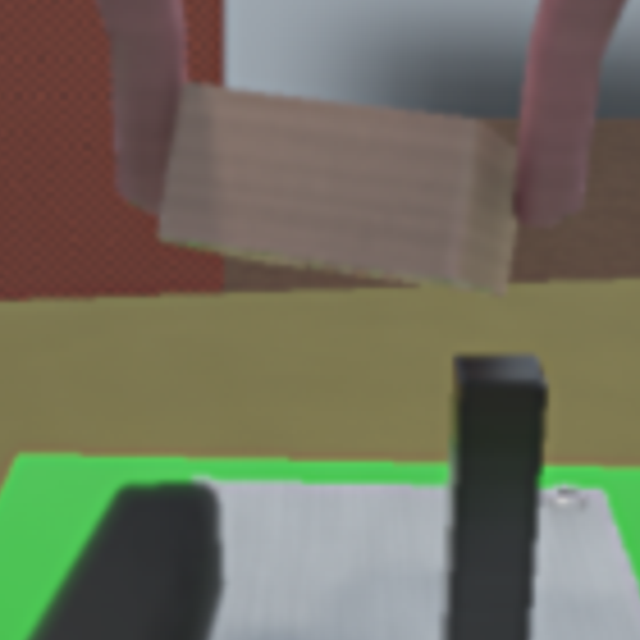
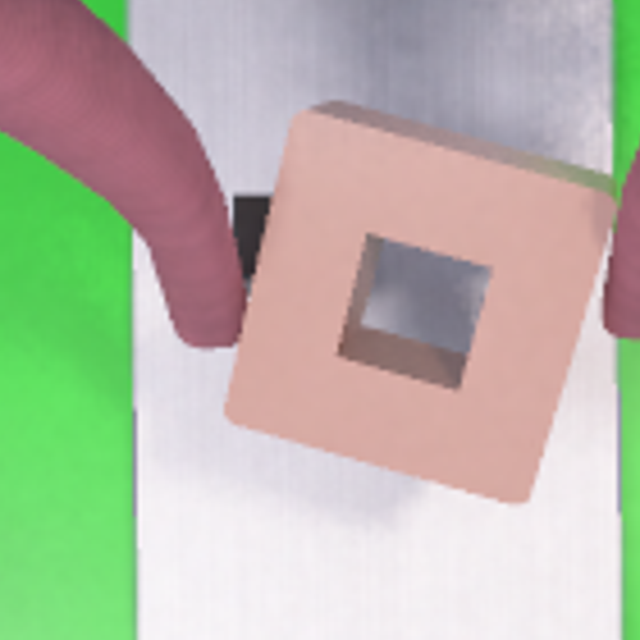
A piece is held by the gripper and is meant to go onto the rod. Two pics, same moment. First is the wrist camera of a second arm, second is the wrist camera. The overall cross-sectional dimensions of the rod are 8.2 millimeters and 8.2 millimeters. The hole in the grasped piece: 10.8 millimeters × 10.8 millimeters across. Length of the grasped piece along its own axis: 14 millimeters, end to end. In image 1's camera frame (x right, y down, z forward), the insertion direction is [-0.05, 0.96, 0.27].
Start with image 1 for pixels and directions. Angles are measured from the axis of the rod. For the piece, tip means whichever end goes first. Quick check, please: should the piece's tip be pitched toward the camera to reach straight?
No

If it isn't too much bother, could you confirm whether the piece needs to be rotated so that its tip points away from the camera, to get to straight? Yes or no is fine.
Yes

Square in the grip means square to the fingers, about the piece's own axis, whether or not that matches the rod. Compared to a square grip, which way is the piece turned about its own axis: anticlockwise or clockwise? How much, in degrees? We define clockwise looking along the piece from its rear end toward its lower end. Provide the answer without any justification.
16° clockwise

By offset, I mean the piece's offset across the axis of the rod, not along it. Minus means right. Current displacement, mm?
15.3 mm

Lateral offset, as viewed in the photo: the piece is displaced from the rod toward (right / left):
Left

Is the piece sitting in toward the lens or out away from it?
out

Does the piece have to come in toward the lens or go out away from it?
in

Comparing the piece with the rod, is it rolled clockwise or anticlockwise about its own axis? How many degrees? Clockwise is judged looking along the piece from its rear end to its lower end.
17° clockwise

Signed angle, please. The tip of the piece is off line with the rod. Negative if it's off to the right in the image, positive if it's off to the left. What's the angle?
6°

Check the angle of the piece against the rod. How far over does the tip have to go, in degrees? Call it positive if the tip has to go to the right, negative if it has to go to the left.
+6°
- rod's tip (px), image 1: [500, 366]
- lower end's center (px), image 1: [341, 270]
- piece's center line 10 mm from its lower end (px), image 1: [358, 166]
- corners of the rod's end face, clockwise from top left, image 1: [459, 353], [534, 355], [543, 380], [464, 378]
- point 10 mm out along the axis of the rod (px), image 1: [506, 263]
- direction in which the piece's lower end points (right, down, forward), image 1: [-0.15, 0.99, -0.03]
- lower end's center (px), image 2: [433, 284]
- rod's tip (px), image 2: [275, 236]
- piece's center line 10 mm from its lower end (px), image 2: [419, 304]
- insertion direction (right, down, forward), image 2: [0.04, 0.00, 1.00]
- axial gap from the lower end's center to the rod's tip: 0.0072 m
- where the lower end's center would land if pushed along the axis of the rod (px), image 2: [432, 294]
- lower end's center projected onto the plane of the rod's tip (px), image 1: [339, 342]

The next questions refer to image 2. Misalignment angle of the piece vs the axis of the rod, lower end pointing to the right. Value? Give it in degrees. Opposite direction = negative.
7

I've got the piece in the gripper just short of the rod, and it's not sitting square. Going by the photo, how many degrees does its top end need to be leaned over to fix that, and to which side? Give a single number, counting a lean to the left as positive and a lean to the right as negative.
-7°
